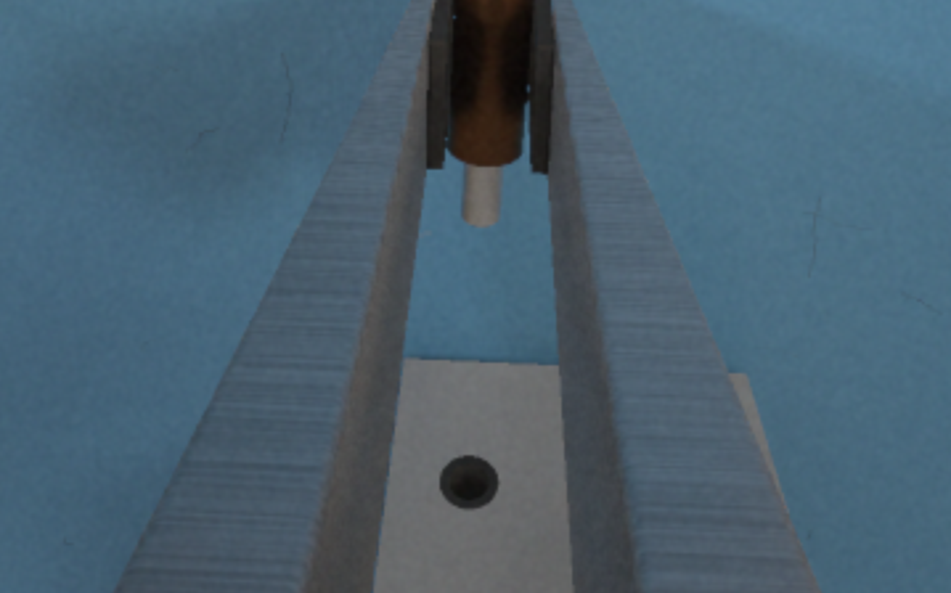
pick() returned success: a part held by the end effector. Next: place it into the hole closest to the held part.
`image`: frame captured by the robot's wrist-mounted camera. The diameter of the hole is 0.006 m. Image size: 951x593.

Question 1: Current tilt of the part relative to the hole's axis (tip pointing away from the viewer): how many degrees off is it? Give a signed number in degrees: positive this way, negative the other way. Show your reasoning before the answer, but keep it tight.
Tip at (480, 219)
30 mm back along its center line: (493, 13)
If it were straight, that would be at (486, 19)
The difference has a component of 6.7 px away from the viewer
At about 3.43 px/mm, that's 6.7 / 3.43 = 2.0 mm
Its tail end leans asin(2.0 / 30) = 4° that way, so its tip points toward the viewer
Answer: -4
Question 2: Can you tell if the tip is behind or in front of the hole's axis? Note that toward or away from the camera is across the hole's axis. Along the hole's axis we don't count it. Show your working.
Tip at (480, 219), hole at (469, 481)
Gap along the axis ≈ 45.3 mm
Pushed straight in, it lands at (471, 473)
Its miss has a component of 8.3 px away from the viewer
Scale that way ≈ 6.0 px/mm
Offset = 8.3 / 6.0 = 1.4 mm
Answer: behind
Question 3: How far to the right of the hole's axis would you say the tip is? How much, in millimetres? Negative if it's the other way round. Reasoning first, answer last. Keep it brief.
Tip at (480, 219), hole at (469, 481)
Gap along the axis ≈ 45.3 mm
Pushed straight in, it lands at (471, 473)
Its miss has a component of 2.6 px to the right
Scale that way ≈ 6.67 px/mm
Offset = 2.6 / 6.67 = 0.4 mm
Answer: 0.4
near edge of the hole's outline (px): (468, 500)
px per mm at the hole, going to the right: 6.7
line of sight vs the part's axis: 57°
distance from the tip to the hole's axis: 1.4 mm
